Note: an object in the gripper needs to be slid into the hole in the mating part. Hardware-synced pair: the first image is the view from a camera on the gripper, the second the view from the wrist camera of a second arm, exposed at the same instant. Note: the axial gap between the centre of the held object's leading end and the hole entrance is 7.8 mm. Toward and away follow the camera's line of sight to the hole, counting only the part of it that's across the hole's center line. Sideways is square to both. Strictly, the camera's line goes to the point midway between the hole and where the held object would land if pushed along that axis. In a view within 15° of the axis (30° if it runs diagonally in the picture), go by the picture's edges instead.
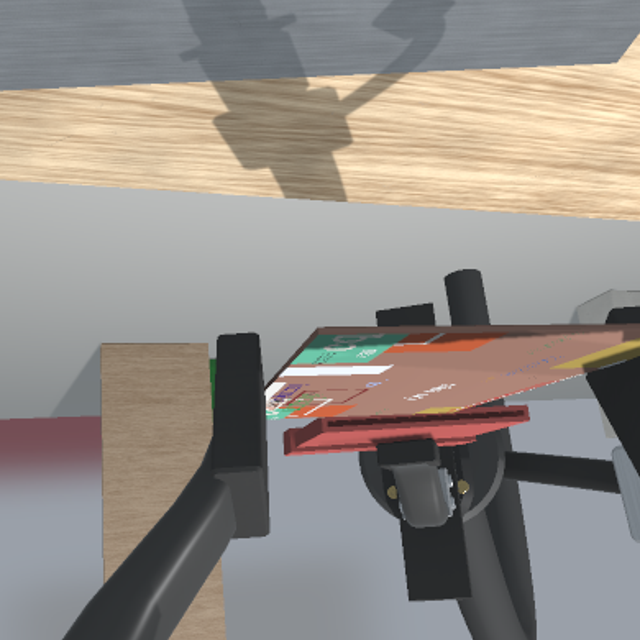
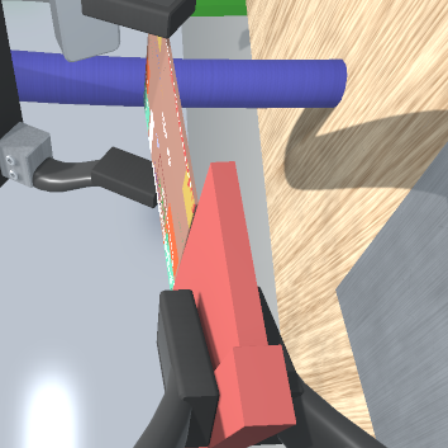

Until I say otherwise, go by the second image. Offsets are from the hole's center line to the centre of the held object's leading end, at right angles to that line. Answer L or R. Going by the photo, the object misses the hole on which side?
L
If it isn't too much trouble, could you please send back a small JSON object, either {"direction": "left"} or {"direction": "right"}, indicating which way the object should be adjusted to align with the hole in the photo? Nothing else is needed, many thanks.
{"direction": "right"}
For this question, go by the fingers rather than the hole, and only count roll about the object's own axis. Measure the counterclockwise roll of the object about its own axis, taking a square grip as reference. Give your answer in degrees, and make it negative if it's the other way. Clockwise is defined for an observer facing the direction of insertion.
-1
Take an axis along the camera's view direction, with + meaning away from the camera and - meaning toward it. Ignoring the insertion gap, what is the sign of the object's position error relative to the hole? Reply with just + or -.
+
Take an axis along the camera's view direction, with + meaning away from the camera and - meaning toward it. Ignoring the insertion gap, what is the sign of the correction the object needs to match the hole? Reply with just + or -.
-
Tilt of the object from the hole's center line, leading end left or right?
right
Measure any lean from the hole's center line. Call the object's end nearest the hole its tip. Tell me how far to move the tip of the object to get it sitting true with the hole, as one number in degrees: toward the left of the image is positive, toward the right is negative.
2°
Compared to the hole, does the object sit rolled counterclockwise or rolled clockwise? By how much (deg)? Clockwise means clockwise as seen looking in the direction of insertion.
clockwise, 1°
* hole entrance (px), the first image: x=428, y=418
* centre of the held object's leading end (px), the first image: x=348, y=414
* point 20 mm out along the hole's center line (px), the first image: x=461, y=405
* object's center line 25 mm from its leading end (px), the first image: x=379, y=400
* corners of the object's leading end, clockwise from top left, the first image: x=243, y=416, x=446, y=409, x=446, y=412, x=243, y=420
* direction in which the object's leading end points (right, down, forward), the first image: [-0.17, 0.22, 0.96]
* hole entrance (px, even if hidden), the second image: x=196, y=241
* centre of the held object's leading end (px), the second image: x=182, y=259
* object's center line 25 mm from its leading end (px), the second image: x=171, y=185
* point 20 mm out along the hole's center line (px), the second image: x=186, y=170
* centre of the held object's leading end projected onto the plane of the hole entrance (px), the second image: x=185, y=284
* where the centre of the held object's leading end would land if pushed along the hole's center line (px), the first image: x=339, y=419
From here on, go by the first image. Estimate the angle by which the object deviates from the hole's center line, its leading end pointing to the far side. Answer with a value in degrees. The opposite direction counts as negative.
+1
